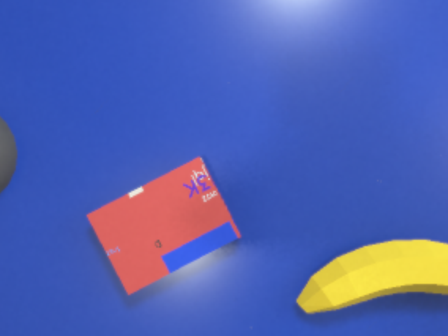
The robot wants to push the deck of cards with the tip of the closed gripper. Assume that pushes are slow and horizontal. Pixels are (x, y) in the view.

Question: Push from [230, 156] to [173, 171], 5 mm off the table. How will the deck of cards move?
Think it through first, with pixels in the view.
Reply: In the view, it goes mostly left.
The center of mass is at [166, 224].
The push's line passes above the center of mass.
Pushing left, above the center of mass, turns it counterclockwise.
Answer: It slides, and turns counterclockwise by about 25° (seen from above).
